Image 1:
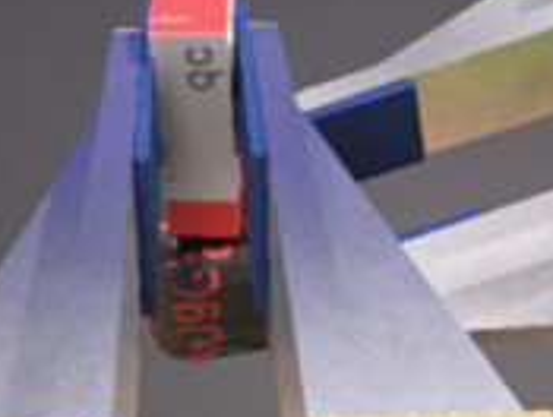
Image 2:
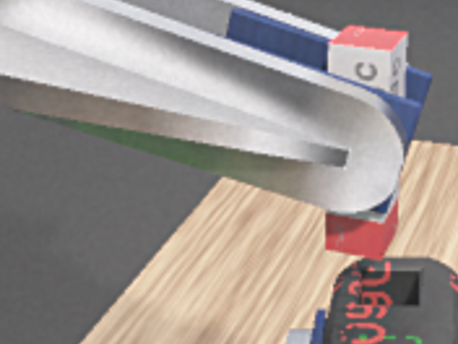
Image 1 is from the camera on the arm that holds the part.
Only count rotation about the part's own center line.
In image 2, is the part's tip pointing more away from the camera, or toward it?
away
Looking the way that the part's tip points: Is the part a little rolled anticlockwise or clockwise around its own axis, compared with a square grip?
clockwise
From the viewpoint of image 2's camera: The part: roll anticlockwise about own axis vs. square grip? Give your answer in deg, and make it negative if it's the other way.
-6
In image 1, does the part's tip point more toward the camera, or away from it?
away
